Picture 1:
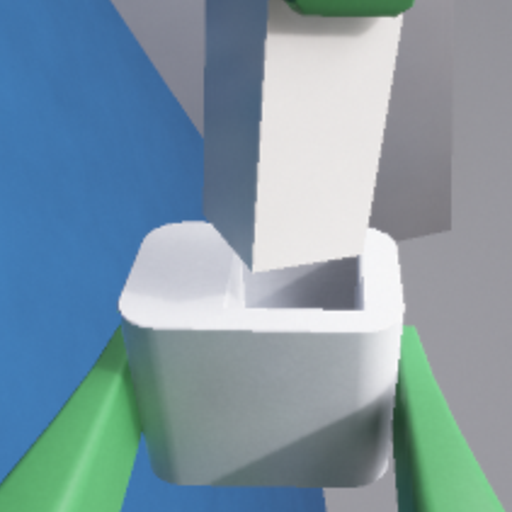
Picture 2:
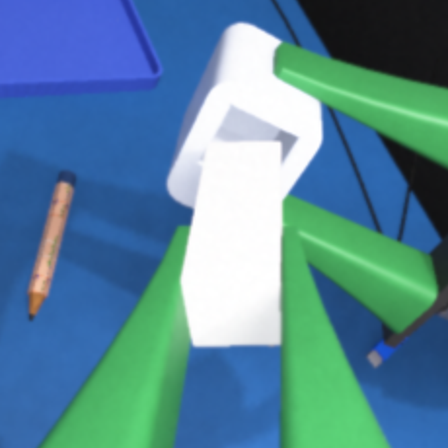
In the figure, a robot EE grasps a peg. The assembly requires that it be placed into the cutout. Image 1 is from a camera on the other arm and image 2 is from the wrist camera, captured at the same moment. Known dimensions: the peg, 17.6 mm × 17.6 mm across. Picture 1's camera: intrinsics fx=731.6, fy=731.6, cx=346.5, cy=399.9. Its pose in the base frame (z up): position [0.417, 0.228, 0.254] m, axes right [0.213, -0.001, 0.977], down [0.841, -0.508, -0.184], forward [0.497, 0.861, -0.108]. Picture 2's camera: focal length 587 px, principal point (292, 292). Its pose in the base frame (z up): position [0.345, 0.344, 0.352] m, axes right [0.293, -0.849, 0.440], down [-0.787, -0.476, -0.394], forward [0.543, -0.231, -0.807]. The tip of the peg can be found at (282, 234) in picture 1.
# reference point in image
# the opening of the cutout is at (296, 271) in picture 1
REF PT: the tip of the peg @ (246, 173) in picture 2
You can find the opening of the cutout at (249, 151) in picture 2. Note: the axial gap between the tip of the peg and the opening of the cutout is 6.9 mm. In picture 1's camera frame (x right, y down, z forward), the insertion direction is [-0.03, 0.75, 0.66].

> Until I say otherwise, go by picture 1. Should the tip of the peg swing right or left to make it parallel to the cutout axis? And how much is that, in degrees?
Right, 6°

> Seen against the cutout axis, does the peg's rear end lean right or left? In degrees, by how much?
Right, 6°

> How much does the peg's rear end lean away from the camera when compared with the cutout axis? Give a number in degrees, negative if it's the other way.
1

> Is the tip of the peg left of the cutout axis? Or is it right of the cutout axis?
Left

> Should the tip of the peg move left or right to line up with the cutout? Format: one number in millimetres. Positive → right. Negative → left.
2.1

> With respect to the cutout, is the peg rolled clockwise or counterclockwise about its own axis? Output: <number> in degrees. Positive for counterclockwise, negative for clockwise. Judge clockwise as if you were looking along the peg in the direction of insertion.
30

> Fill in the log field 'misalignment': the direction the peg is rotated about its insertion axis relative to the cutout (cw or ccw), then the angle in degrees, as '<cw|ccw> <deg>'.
ccw 30
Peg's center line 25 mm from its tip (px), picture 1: (297, 53)
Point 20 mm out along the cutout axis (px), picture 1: (295, 144)
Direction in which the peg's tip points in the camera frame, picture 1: [-0.13, 0.76, 0.63]
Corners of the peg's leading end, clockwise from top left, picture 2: (208, 143), (280, 142), (281, 202), (215, 203)
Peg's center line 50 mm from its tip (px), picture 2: (234, 309)
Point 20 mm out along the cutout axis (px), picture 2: (243, 199)
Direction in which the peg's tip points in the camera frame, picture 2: [-0.01, -0.67, 0.74]
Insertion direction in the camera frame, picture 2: [0.02, -0.74, 0.67]
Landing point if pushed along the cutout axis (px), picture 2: (248, 158)
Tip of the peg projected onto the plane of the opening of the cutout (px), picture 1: (283, 274)
